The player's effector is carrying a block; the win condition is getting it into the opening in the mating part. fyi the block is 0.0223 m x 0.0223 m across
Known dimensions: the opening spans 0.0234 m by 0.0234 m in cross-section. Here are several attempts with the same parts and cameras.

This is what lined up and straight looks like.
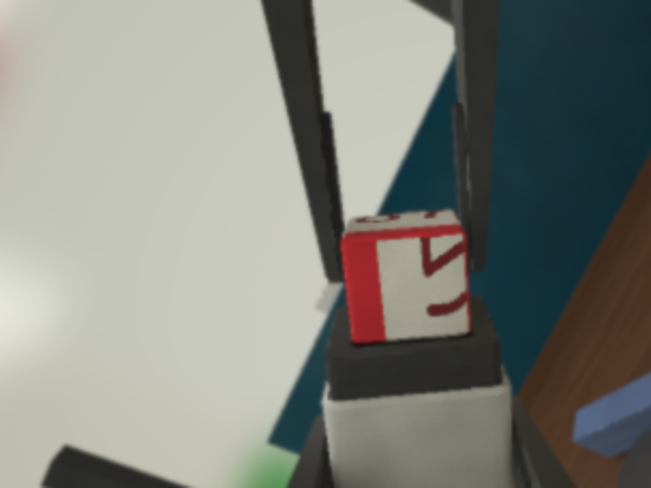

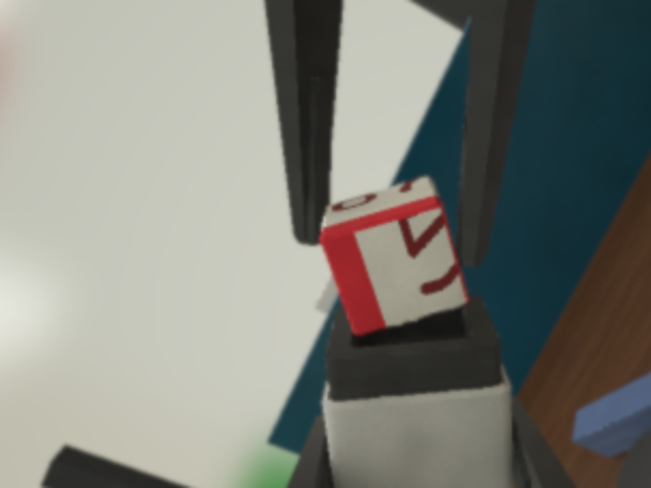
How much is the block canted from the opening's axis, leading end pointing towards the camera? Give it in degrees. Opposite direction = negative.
-6

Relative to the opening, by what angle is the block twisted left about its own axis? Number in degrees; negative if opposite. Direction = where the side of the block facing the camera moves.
-1

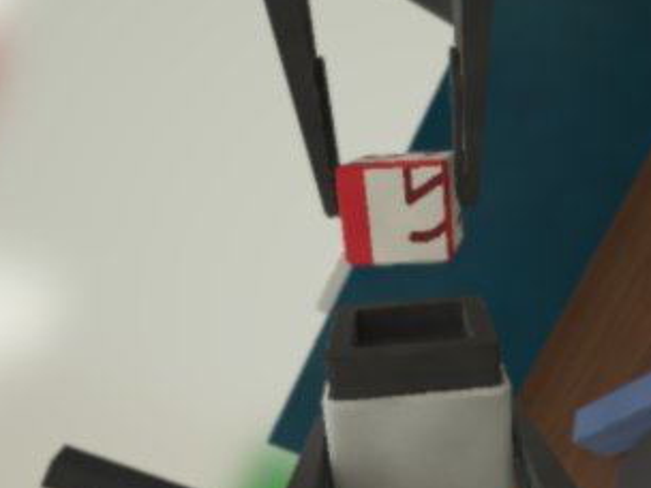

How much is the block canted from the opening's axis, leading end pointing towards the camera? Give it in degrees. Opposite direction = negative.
0

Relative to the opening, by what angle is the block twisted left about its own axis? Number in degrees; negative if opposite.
13

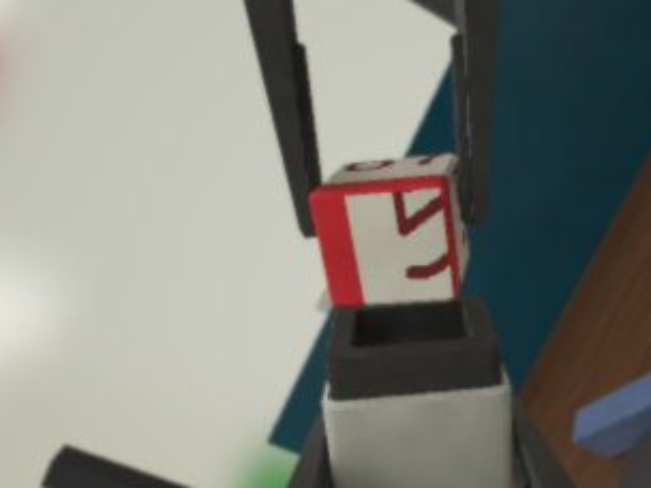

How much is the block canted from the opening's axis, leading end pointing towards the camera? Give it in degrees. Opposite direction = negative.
-6

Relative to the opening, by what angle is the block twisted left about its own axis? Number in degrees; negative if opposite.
12

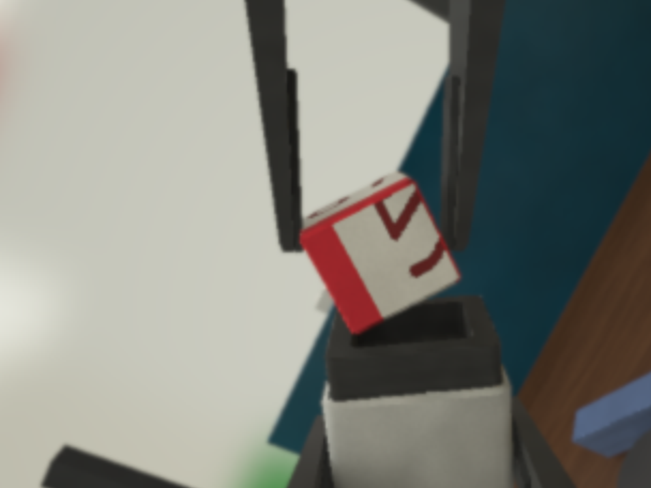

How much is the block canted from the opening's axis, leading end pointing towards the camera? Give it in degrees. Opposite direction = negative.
-1

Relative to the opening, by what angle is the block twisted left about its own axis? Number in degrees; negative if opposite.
-7

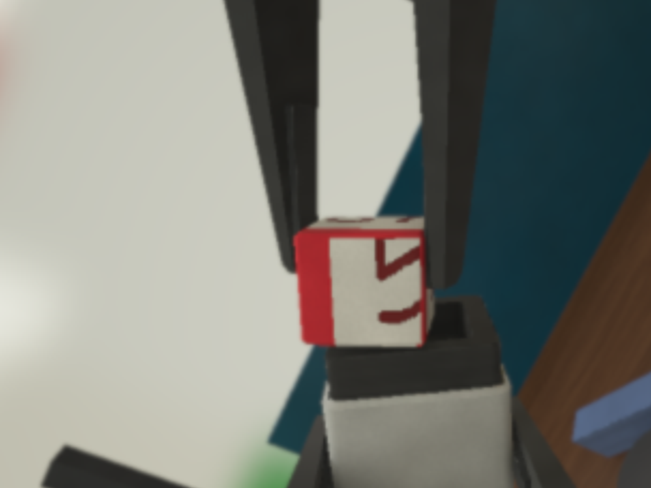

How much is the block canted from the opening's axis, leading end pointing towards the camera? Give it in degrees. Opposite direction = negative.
2

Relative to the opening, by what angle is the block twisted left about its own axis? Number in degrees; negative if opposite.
8

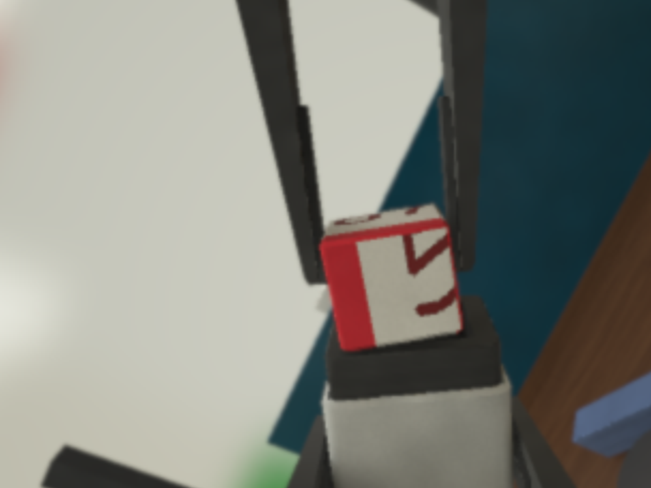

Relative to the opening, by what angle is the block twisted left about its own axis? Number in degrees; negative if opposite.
-2

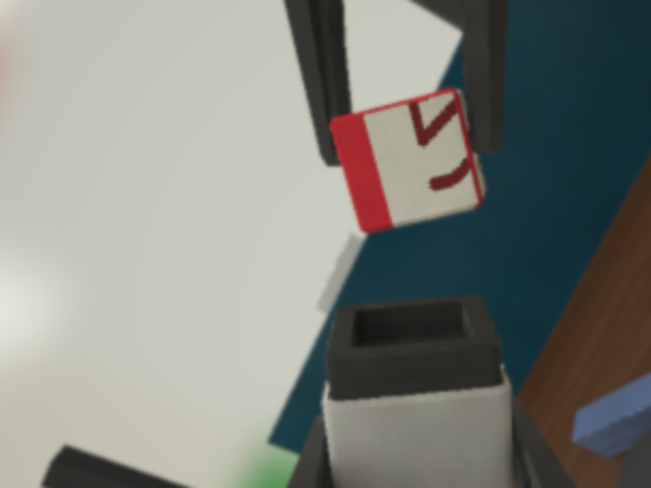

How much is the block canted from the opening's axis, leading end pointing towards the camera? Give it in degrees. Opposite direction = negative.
3

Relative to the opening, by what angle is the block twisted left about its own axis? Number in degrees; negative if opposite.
9
